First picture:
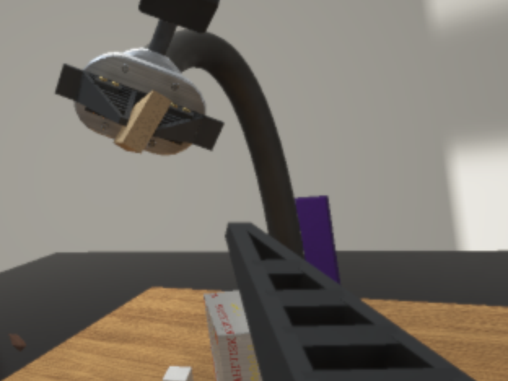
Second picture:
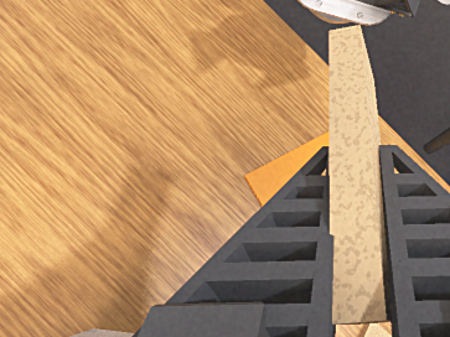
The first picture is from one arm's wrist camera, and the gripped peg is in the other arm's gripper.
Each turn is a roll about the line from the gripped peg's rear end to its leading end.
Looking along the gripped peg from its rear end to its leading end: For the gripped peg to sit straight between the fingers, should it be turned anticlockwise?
No

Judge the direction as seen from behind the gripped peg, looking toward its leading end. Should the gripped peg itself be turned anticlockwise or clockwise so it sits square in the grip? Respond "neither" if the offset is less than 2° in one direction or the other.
Clockwise
